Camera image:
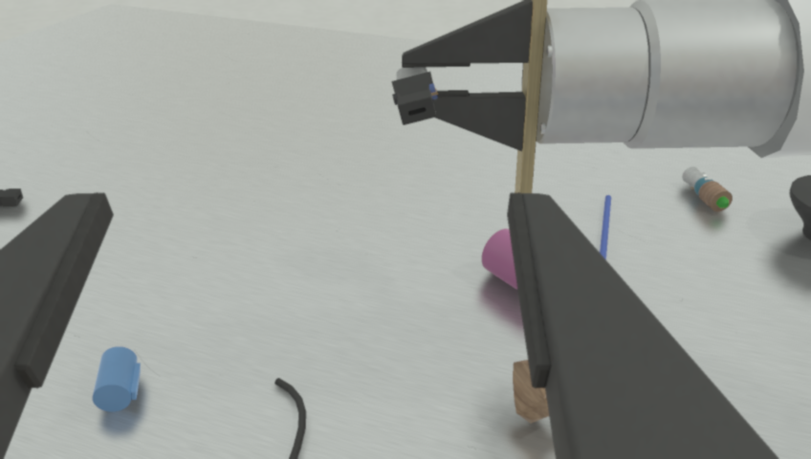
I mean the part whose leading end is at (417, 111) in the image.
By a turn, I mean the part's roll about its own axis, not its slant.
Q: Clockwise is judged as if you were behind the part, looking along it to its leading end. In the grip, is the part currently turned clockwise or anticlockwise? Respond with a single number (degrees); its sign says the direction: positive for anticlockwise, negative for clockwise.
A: -13.8

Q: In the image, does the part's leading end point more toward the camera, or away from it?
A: toward
